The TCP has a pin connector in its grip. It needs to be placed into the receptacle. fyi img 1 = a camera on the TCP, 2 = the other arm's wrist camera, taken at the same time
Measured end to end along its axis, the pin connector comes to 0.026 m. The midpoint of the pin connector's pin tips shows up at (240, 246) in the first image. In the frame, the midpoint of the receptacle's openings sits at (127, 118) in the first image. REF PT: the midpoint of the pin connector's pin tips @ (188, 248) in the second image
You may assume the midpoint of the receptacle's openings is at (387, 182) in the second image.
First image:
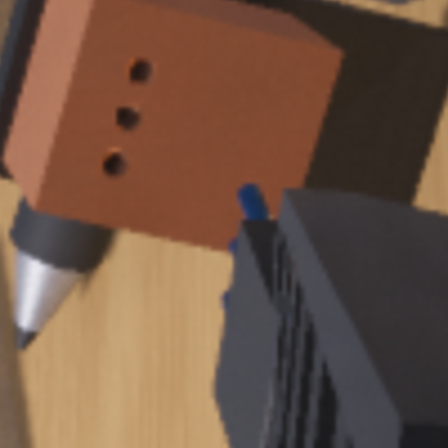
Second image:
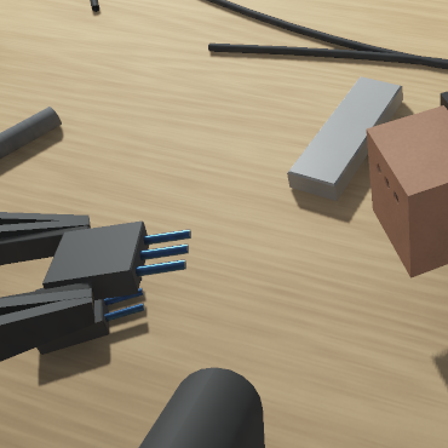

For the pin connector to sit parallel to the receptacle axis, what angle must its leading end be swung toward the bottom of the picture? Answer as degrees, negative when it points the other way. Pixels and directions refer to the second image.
-10.0
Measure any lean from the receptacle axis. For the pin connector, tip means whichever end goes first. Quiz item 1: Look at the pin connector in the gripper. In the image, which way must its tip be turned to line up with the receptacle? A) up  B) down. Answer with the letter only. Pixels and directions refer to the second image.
A
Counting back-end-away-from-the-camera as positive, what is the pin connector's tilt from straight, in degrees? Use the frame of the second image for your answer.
9.3 degrees
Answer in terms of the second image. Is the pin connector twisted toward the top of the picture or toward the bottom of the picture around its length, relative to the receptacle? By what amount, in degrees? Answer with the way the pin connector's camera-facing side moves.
11.6° up
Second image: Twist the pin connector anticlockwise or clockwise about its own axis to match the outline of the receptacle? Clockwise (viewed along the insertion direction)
Clockwise
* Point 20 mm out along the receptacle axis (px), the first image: (172, 169)
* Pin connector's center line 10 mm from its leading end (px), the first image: (263, 309)
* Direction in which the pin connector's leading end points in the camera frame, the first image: [-0.12, -0.48, 0.87]
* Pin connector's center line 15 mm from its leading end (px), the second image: (113, 259)
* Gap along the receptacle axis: 44.8 mm
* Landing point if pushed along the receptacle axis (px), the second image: (387, 182)
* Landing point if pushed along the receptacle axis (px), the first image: (127, 117)
